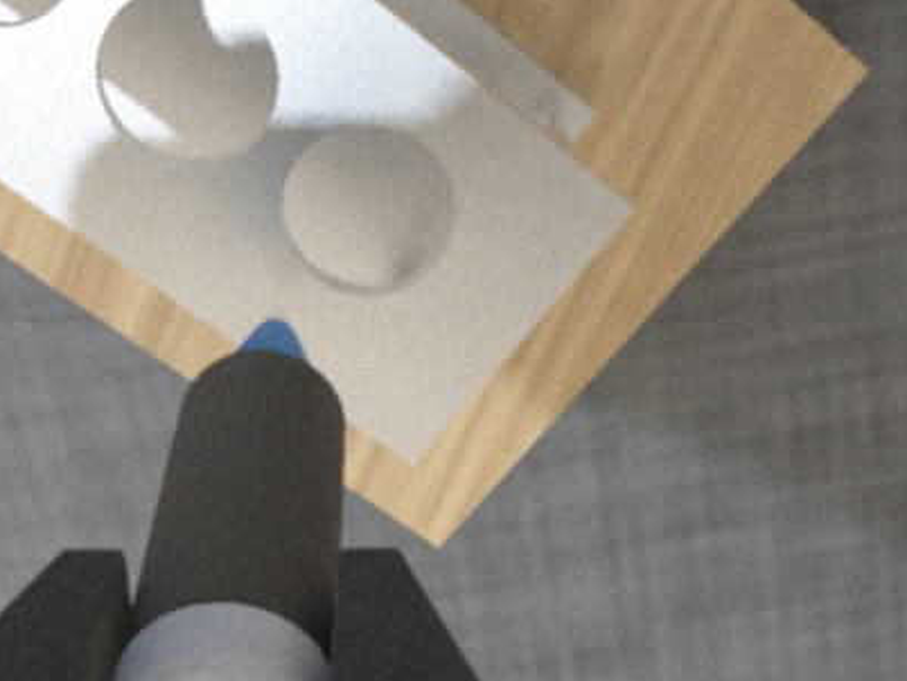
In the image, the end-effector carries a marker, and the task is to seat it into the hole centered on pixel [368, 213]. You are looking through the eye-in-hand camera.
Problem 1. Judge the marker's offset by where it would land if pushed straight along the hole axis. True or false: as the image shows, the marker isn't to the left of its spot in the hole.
False
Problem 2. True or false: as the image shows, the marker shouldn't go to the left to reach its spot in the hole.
True
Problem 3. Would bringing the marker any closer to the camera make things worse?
No
